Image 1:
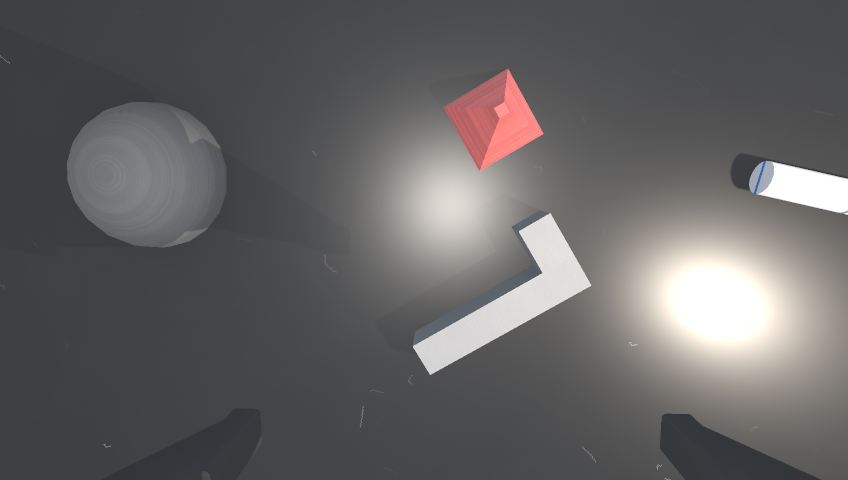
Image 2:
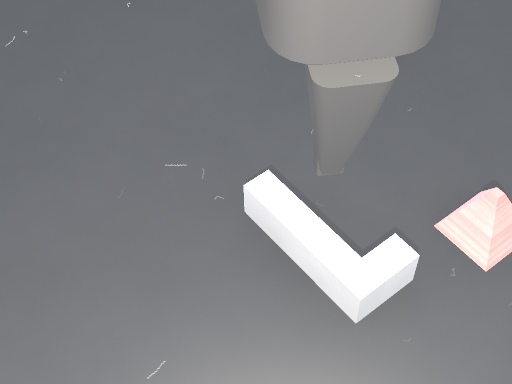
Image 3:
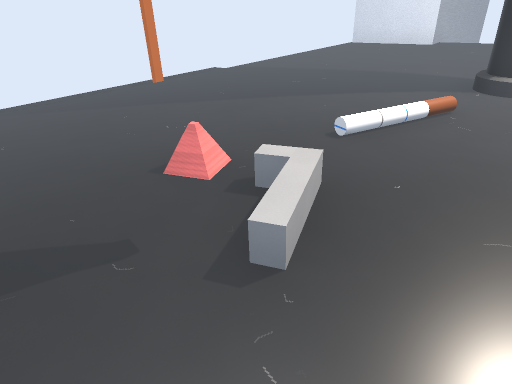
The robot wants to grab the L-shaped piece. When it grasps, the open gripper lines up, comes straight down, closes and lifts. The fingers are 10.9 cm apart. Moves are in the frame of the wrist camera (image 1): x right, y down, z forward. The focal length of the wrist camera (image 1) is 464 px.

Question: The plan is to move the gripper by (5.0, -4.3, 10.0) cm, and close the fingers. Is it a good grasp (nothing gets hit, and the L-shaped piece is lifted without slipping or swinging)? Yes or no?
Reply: Yes

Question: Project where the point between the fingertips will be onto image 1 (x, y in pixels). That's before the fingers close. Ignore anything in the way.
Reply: (545, 258)
